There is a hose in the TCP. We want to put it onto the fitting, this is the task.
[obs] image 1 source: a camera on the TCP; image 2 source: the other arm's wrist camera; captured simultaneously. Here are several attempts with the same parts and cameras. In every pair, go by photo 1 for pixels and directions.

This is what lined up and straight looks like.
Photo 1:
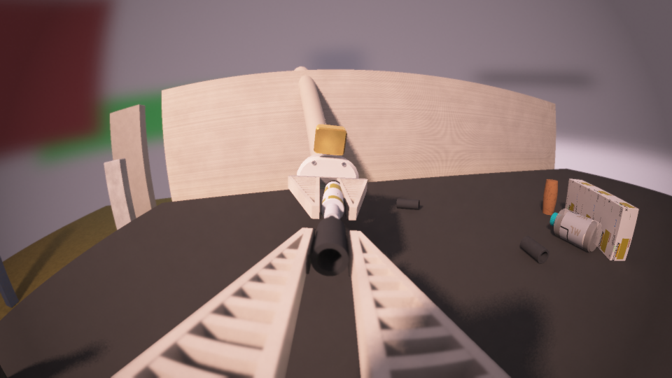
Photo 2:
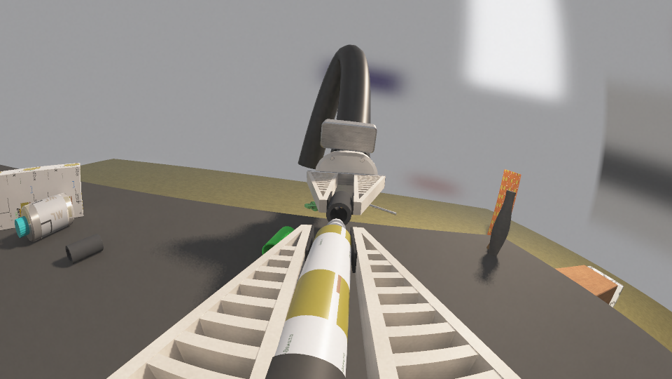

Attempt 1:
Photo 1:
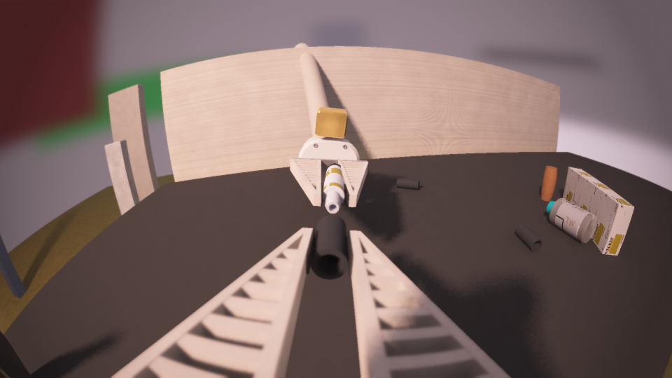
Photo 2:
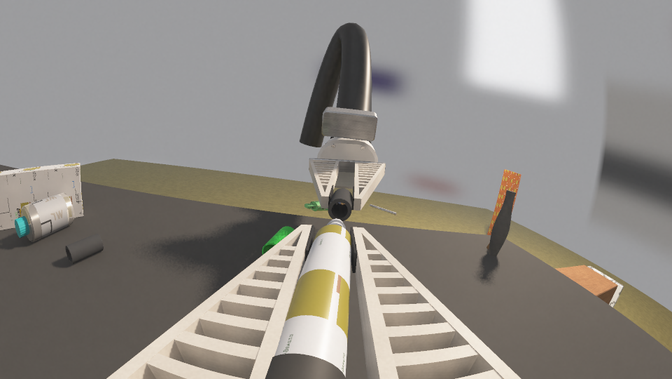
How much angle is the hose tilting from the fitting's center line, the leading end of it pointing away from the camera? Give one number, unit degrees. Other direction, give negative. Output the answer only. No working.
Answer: -0.1

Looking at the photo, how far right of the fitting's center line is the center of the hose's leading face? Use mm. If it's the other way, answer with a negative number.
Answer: 0.0
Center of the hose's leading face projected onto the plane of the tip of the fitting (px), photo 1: (332, 207)
